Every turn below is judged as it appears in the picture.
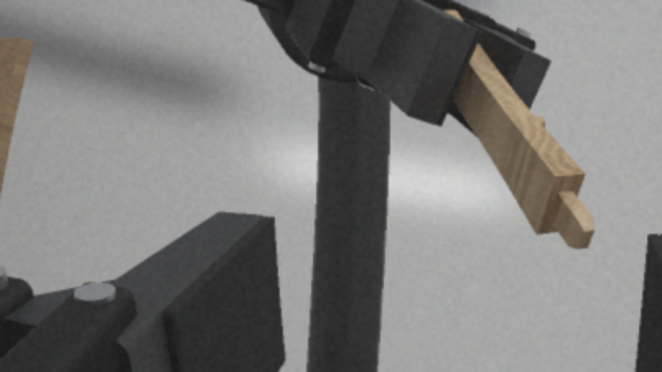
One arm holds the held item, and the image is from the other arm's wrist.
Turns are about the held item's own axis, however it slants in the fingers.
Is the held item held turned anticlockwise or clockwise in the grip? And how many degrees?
anticlockwise, 18 degrees
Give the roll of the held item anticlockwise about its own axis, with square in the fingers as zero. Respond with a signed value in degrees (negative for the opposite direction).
18
